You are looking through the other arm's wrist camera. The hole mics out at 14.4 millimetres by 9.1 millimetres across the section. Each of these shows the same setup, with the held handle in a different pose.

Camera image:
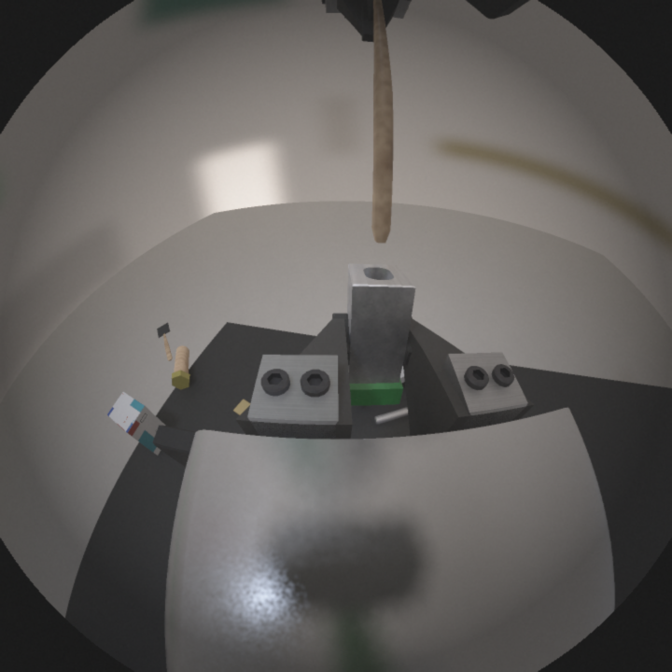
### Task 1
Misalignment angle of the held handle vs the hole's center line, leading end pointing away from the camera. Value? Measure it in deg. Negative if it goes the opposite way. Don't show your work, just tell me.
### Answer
0.0

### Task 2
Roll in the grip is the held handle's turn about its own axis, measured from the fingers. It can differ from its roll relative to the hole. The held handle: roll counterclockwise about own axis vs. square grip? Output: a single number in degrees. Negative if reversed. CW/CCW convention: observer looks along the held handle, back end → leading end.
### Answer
0.0

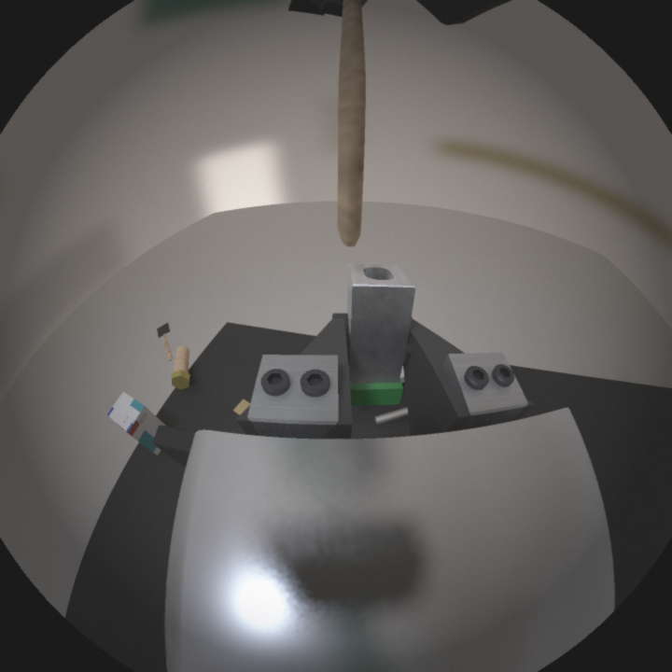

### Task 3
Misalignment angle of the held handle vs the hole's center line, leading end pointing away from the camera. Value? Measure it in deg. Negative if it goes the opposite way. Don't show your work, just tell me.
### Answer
11.4

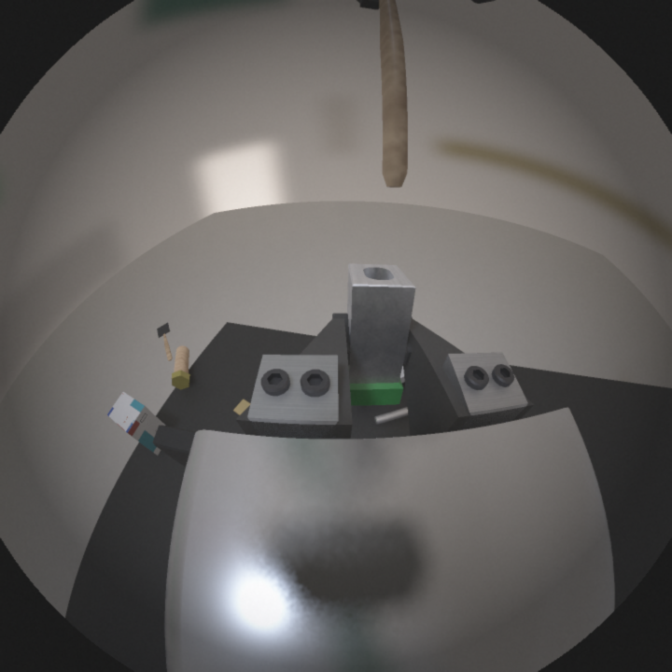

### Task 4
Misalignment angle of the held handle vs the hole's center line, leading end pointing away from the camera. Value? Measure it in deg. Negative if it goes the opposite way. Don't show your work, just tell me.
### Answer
-0.2

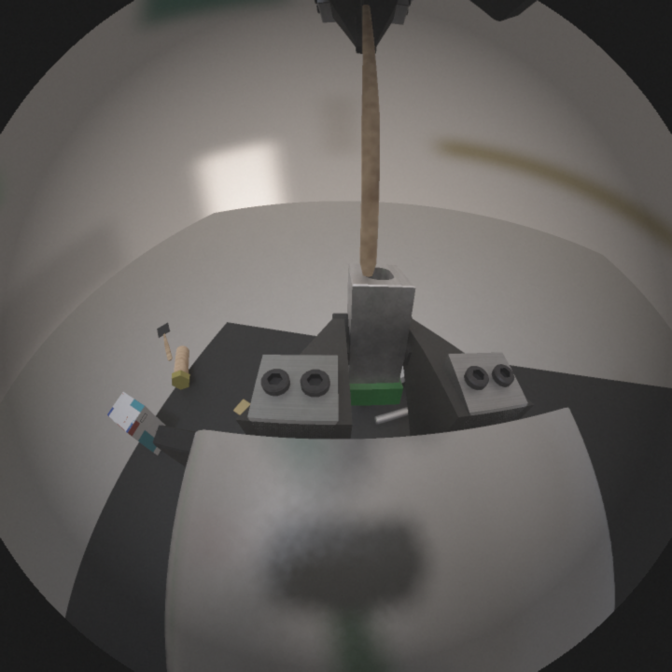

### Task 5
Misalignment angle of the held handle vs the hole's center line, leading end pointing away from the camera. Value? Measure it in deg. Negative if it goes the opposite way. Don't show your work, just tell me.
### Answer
0.1

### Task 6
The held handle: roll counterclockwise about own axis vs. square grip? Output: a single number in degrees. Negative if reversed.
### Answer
0.0

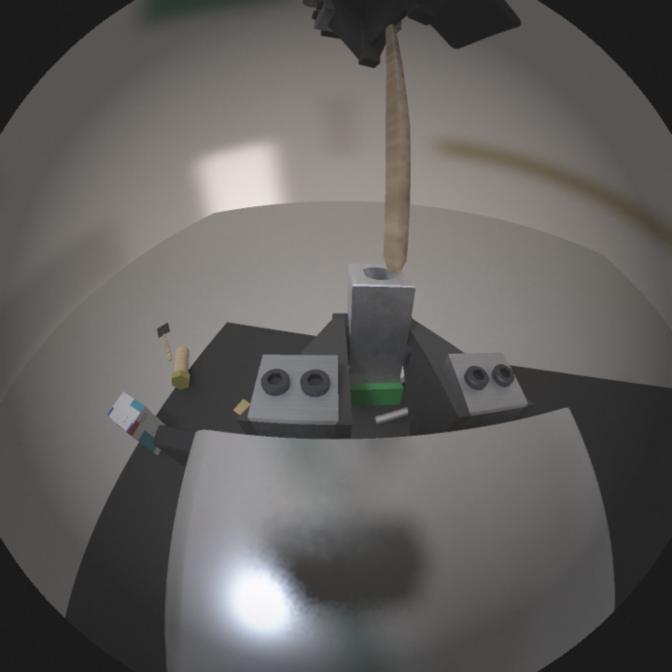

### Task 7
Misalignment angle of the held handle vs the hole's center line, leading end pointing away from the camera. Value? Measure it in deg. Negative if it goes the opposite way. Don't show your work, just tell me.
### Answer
-4.0

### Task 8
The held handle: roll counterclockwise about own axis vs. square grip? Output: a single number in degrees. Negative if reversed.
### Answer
0.0

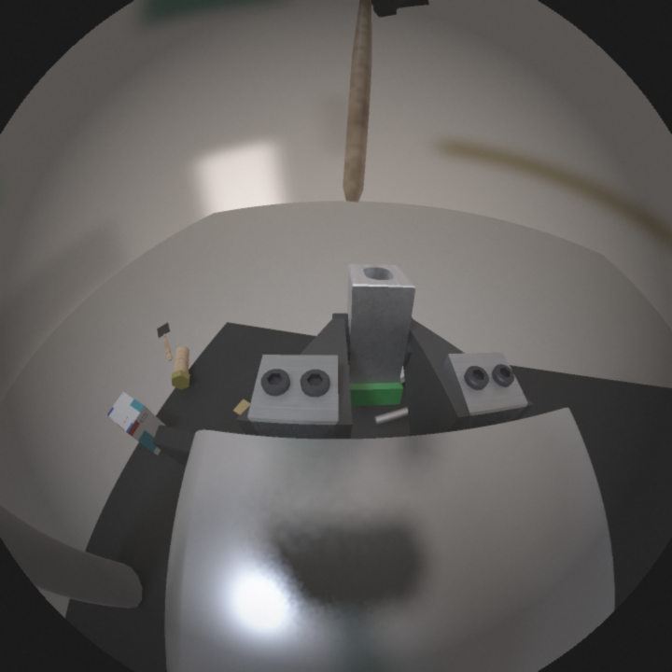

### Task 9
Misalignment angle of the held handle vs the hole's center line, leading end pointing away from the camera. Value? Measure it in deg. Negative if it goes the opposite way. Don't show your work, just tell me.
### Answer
-0.5
